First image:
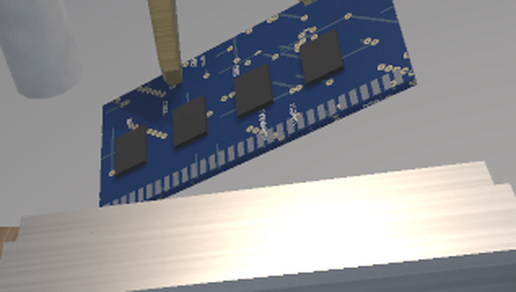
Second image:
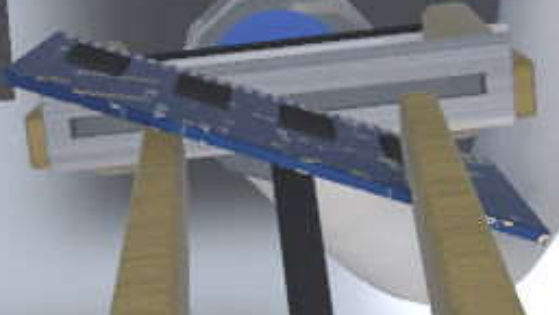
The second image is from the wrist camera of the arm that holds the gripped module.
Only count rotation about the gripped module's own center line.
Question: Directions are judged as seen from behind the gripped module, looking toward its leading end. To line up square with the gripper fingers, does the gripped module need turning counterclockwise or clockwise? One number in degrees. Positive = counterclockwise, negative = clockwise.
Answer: +23
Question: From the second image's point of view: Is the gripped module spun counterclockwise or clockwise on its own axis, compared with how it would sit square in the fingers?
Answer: Clockwise
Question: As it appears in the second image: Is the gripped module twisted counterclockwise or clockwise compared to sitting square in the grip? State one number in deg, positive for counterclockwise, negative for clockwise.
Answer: -23
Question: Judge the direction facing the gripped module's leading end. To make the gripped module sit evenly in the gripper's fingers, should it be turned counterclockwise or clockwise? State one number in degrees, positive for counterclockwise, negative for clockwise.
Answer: -23
